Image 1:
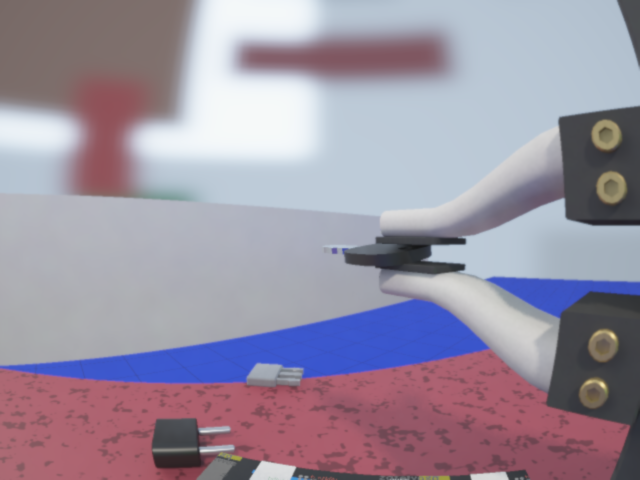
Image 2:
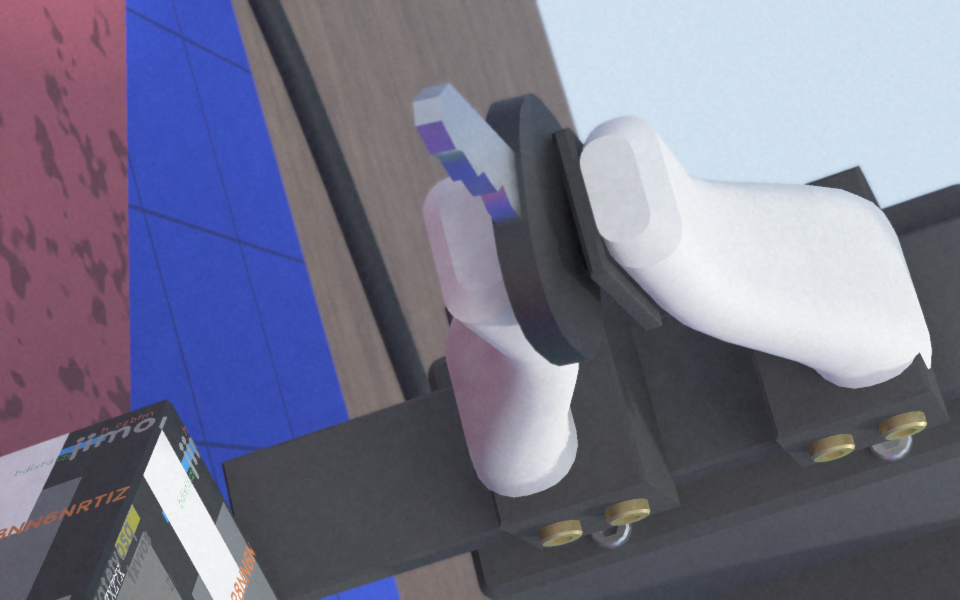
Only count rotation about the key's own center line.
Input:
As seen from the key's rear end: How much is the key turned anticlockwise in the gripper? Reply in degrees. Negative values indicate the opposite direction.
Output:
8

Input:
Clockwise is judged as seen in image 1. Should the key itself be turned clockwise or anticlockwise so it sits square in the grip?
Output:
Clockwise

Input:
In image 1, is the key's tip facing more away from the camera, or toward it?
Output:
Away
